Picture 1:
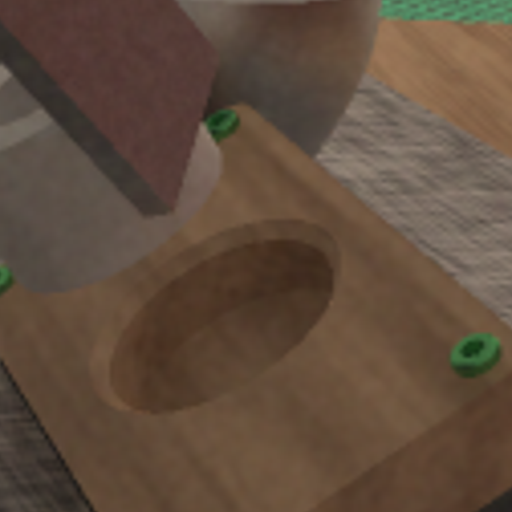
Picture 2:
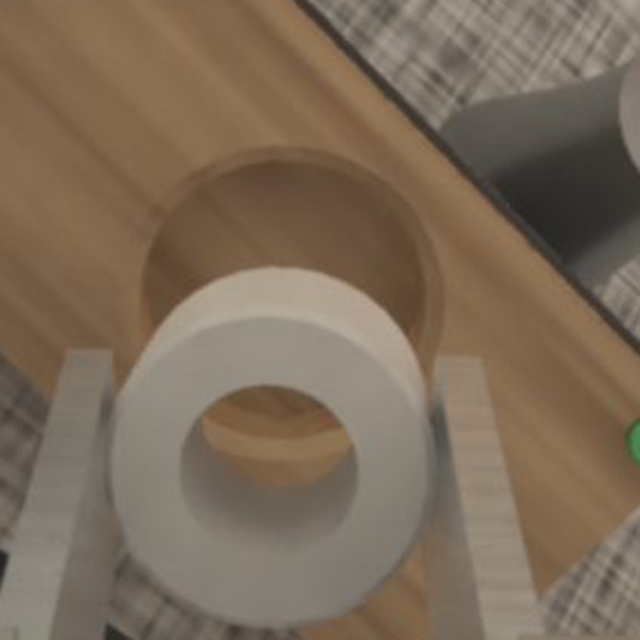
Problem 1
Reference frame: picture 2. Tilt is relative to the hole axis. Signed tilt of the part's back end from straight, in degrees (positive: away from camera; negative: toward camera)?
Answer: -3°

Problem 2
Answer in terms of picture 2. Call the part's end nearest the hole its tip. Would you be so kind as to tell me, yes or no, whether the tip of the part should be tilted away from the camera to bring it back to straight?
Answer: No

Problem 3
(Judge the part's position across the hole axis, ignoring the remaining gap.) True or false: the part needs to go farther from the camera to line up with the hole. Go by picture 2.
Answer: False

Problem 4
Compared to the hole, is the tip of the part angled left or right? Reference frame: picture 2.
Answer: Right.

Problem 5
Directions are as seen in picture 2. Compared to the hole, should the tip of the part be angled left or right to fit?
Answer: Left.

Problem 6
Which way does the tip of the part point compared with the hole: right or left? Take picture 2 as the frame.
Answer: Right
